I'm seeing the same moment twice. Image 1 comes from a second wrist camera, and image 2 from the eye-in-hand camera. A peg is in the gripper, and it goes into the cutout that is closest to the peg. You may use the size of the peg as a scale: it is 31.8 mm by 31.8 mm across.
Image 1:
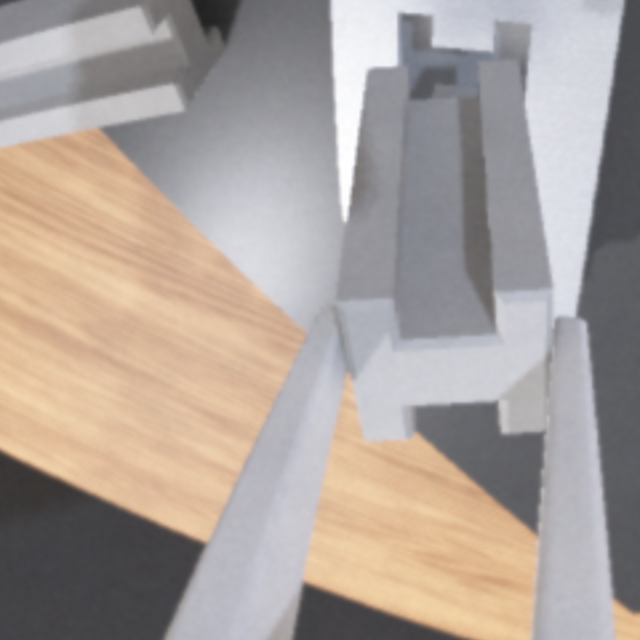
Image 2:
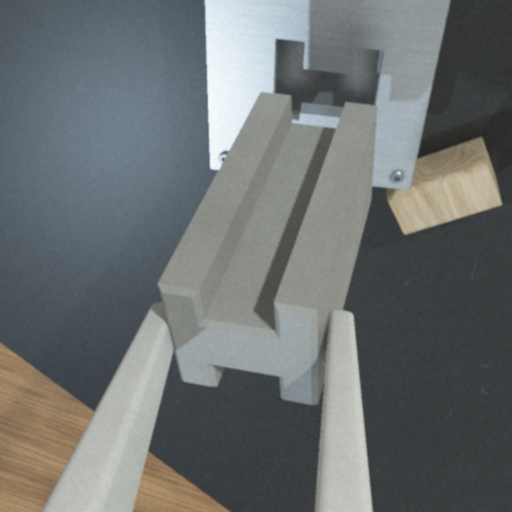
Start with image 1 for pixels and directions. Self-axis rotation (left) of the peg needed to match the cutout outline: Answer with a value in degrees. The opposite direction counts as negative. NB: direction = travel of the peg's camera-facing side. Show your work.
Across its tip, its midline runs from (379, 128) to (512, 121)
Matched to the cutout, that would run from (379, 124) to (512, 126)
So it's rolled about 4° left
Answer: -4
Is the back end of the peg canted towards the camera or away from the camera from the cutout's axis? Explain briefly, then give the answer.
Tip at (446, 124)
50 mm back along its center line: (448, 272)
If it were straight, that would be at (406, 282)
The difference has a component of 17.3 px towards the camera
At about 4.03 px/mm, that's 17.3 / 4.03 = 4.3 mm
Its back end leans asin(4.3 / 50) = 5° that way, so its tip points away from the camera
Answer: towards
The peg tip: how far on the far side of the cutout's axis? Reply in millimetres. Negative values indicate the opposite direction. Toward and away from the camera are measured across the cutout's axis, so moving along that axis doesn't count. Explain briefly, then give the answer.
Image 1: tip at (446, 124), cutout at (461, 75)
Image 2: tip at (319, 146), cutout at (325, 94)
Let g be the gap along the axis, d the offset away from image 1's camera, and s the offset to the right in image 1
s ≈ -0.5 mm
In image 1 it looks 11.4 mm out along the axis: 0.53 g + 0.85 d = 11.4
In image 2 it looks 14.3 mm out along the axis: 0.47 g - 0.87 d - 0.15 s = 14.3
Solving: g = 25.6 mm, d = -2.5 mm
Answer: -2.5
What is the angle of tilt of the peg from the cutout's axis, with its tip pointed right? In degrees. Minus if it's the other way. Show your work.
Tip at (446, 124)
50 mm back along its center line: (448, 272)
If it were straight, that would be at (406, 282)
The difference has a component of 38.2 px right
At about 5.64 px/mm, that's 38.2 / 5.64 = 6.8 mm
Its back end leans asin(6.8 / 50) = 8° that way, so its tip points left
Answer: -8
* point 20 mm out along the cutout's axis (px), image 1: (449, 120)
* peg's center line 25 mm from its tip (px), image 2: (298, 201)
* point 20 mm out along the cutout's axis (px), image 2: (321, 127)
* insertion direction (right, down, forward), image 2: [0.05, -0.68, 0.73]
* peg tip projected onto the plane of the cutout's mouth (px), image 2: (324, 101)
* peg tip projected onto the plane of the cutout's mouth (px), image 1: (461, 66)
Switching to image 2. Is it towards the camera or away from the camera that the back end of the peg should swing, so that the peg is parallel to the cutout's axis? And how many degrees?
4° towards
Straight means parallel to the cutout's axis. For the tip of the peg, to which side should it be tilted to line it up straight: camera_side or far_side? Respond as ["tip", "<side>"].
["tip", "far_side"]
